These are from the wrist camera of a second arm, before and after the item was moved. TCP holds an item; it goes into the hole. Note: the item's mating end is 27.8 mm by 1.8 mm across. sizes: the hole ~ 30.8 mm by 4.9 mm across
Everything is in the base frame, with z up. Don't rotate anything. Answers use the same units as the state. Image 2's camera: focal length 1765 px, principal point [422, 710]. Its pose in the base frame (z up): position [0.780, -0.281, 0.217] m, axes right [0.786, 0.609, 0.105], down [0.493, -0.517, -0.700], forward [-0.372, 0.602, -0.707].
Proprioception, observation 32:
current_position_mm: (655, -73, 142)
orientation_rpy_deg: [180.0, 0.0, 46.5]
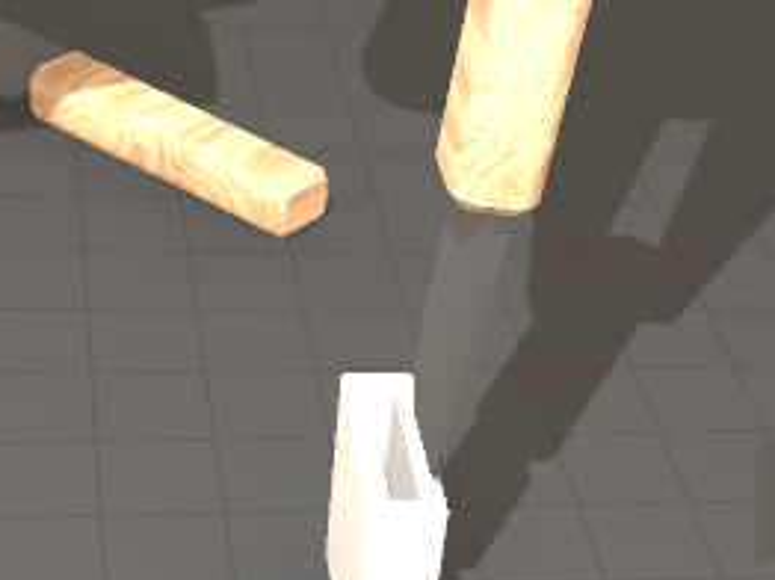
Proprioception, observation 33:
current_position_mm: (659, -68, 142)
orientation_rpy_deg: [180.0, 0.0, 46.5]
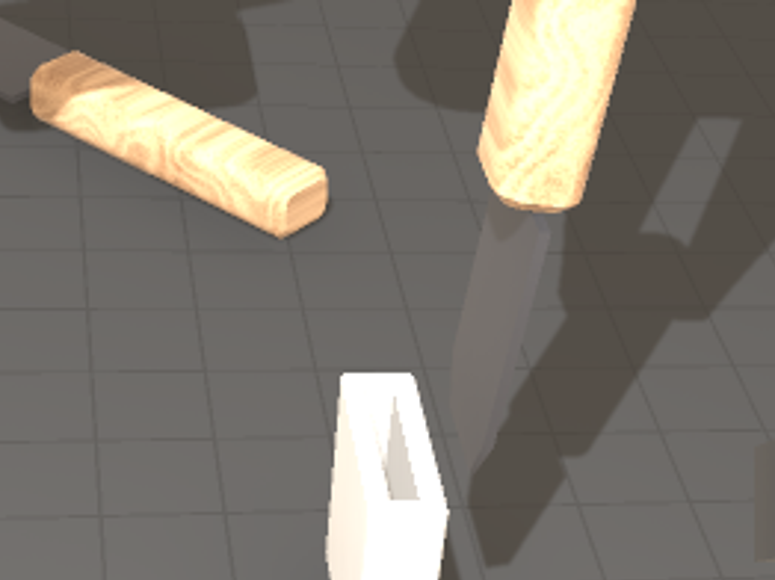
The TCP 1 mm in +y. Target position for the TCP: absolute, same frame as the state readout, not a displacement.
(659, -67, 142)

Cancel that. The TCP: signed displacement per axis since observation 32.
(4, 5, 0)
